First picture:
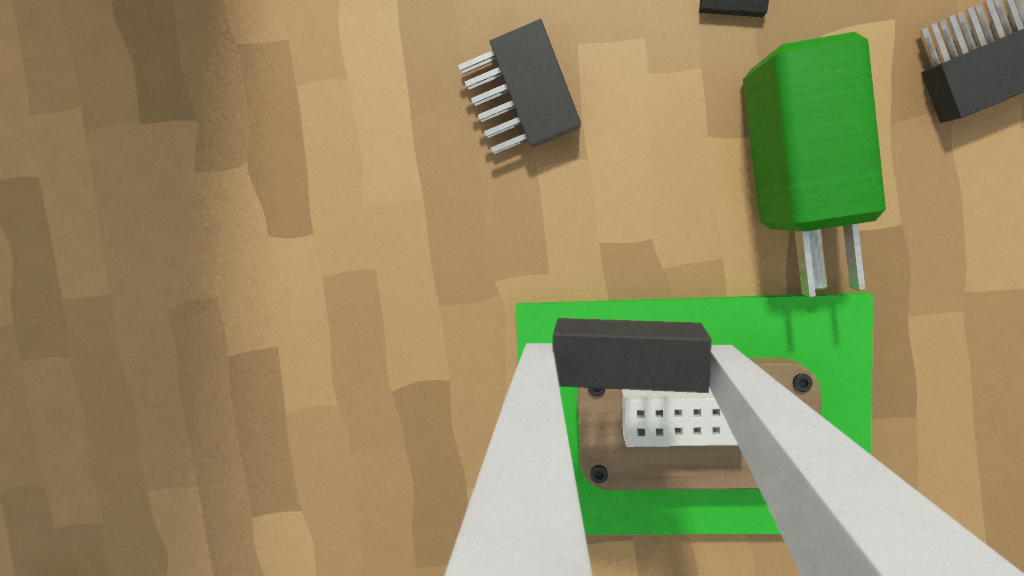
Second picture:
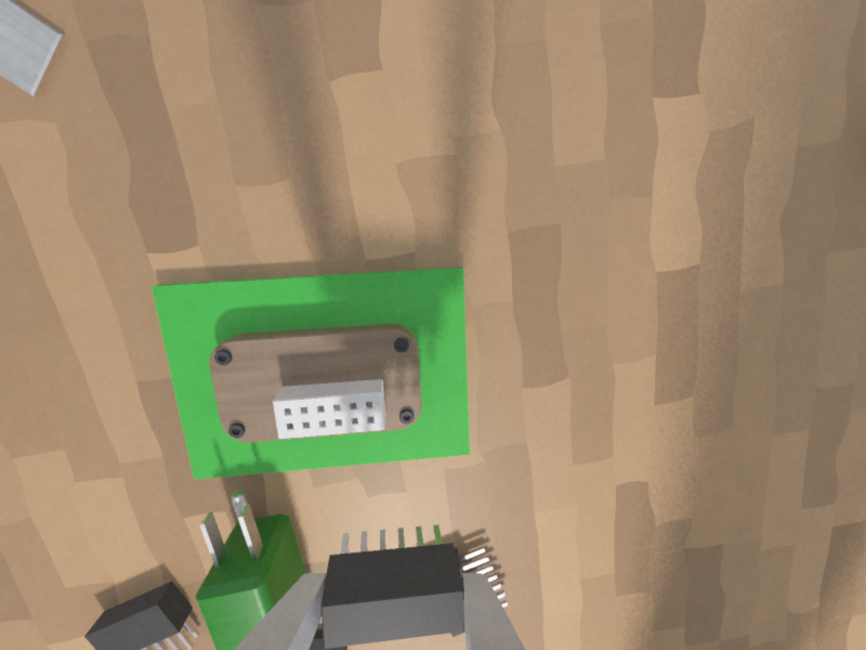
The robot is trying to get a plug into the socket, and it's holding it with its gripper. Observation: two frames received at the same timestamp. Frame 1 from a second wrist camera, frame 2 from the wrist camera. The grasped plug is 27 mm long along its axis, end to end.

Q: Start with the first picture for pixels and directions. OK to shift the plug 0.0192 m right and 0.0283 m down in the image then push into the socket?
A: Not yet. Swing the plug's tail end 3.0 degrees right and 3.5 degrees up in the image, pivoting on its leading end. Twist it 3.0 degrees counterclockwise, as seen from its tail end. Then make that move, and push it straight in.
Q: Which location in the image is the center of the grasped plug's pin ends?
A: (626, 333)
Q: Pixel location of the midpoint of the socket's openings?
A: (688, 422)
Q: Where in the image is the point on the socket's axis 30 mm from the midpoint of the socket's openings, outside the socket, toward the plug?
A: (710, 461)
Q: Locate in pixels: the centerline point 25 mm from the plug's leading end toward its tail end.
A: (629, 361)
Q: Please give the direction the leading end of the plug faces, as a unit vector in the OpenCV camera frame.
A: [0.13, -0.16, 0.98]
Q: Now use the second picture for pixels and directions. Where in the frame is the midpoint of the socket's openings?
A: (329, 416)
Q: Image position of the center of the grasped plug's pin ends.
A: (391, 539)
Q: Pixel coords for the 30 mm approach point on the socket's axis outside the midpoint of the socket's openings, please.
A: (309, 469)
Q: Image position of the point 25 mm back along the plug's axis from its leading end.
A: (394, 612)
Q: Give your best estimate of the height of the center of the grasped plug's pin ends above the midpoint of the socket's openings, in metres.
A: 0.0225 m
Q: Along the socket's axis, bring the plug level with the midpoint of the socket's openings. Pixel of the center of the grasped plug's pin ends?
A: (393, 490)
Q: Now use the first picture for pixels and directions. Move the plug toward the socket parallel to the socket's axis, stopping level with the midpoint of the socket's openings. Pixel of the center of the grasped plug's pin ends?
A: (618, 319)
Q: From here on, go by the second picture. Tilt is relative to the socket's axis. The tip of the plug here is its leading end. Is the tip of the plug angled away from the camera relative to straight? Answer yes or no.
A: yes
